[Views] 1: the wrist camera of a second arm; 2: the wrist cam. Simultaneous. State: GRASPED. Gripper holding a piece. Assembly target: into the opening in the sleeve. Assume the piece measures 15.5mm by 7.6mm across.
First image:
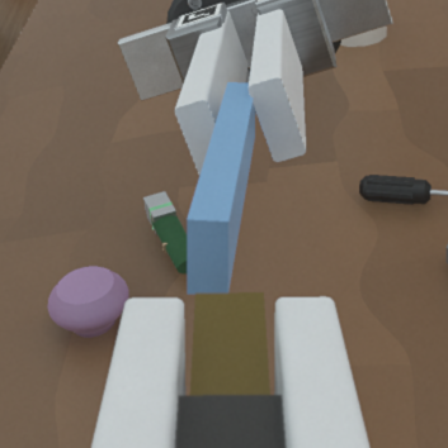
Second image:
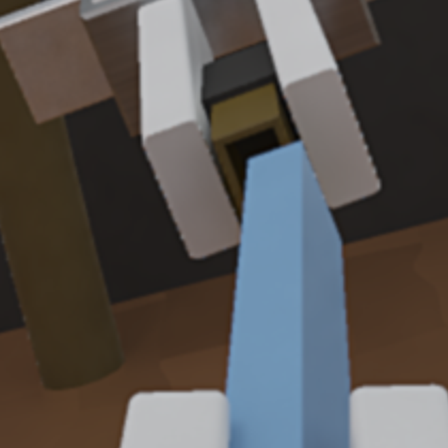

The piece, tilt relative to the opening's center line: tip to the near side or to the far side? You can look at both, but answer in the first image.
Near side
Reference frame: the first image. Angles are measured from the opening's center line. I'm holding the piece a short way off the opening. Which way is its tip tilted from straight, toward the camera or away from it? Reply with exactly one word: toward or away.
toward
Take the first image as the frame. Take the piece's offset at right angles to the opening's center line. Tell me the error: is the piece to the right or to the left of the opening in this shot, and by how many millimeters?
To the left, 4 millimeters
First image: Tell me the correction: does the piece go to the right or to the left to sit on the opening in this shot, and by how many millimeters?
To the right, 4 millimeters
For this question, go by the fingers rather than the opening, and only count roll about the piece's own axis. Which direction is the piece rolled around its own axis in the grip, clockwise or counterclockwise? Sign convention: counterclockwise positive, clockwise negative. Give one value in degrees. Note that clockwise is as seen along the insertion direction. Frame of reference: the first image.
19.6
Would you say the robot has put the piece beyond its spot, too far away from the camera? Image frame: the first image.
No
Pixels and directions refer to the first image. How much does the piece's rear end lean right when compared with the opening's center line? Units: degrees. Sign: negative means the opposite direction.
5.4
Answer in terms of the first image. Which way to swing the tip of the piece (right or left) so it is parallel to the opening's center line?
Right
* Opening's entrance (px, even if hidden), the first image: [229, 338]
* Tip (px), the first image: [207, 258]
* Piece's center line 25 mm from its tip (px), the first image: [221, 199]
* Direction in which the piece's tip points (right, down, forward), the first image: [-0.09, 0.31, -0.95]
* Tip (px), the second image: [295, 200]
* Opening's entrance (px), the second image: [267, 183]
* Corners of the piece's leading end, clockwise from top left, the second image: [248, 159], [301, 141], [340, 239], [289, 257]
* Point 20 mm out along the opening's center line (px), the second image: [271, 220]
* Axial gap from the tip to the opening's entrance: 20 mm
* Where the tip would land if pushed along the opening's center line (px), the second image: [288, 164]
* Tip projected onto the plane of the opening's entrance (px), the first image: [205, 330]
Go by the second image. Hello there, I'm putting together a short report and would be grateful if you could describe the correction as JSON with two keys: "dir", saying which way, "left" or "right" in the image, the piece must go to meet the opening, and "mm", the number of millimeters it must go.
{"dir": "left", "mm": 3}
